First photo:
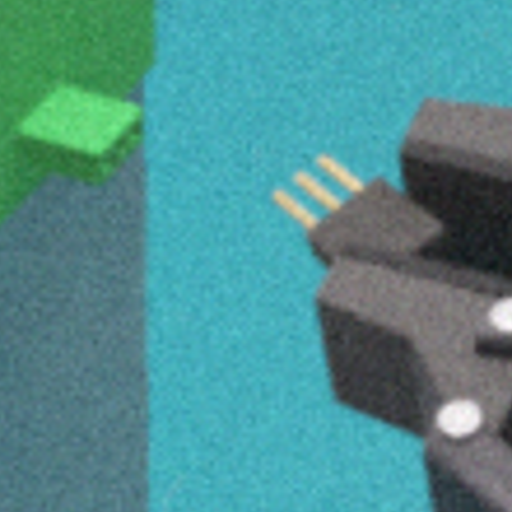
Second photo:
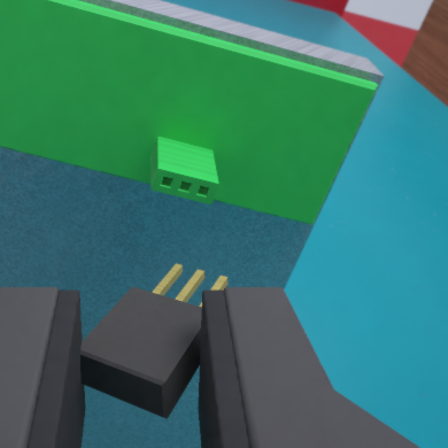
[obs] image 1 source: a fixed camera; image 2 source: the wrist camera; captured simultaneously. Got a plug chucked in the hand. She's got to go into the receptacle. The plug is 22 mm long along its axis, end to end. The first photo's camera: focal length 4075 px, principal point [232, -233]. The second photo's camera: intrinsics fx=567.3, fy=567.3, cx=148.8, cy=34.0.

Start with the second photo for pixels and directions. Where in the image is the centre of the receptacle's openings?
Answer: [185, 186]

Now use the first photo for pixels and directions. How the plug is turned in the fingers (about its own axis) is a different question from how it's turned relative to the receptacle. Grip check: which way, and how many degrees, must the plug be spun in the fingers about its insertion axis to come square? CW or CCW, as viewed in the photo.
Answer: CW 4°

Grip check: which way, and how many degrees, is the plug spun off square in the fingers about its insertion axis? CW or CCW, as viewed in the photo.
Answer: CCW 4°

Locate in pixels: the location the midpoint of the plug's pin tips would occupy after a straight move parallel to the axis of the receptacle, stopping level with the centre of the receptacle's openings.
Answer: [123, 131]

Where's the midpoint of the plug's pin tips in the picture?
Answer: [299, 178]

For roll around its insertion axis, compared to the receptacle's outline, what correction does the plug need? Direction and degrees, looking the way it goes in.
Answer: Clockwise 22°

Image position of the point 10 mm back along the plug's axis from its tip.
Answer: [349, 218]

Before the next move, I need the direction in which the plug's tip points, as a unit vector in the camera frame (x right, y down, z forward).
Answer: [-0.56, -0.40, 0.72]

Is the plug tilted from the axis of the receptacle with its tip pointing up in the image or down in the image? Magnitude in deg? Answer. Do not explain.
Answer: 18° up

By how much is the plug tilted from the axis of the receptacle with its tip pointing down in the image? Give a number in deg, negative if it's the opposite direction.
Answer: -18

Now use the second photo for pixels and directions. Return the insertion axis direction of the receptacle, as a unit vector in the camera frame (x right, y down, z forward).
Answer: [0.01, -0.34, 0.94]

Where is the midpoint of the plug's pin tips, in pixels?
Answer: [201, 273]

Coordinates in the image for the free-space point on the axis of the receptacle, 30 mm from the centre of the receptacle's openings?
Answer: [197, 319]

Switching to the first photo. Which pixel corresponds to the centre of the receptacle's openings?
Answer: [122, 146]

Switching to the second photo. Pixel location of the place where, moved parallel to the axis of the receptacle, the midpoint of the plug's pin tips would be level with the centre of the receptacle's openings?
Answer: [190, 178]

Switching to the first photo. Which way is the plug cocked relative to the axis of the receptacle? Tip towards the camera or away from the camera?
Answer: Away

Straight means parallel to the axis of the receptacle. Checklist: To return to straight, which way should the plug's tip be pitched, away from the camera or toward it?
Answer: The tip should be pitched 24° toward the camera.

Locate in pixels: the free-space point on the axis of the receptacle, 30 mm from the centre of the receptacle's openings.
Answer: [347, 207]

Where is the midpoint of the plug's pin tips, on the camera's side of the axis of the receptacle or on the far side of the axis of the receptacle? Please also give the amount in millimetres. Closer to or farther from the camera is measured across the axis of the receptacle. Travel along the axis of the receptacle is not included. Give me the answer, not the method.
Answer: 1 mm to the camera's side

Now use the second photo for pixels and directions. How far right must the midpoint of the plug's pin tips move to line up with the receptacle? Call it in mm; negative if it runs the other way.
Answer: -1

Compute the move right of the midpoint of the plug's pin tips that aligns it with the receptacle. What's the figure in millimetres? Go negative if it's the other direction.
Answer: -1
